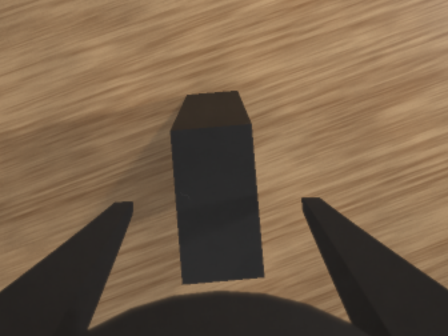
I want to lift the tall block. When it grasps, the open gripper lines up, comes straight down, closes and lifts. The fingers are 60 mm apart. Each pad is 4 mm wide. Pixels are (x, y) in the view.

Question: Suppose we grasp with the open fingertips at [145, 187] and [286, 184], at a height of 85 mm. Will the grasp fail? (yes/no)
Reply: no
